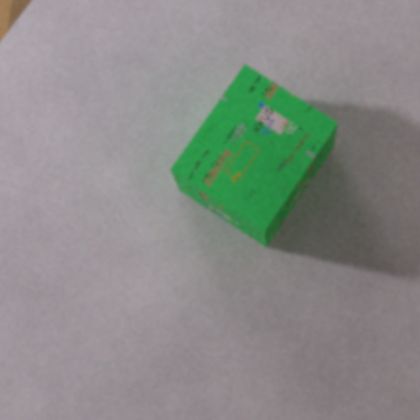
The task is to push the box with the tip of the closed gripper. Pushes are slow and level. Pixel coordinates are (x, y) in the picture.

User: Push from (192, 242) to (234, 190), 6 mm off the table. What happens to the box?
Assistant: It slides along with almost no turn.
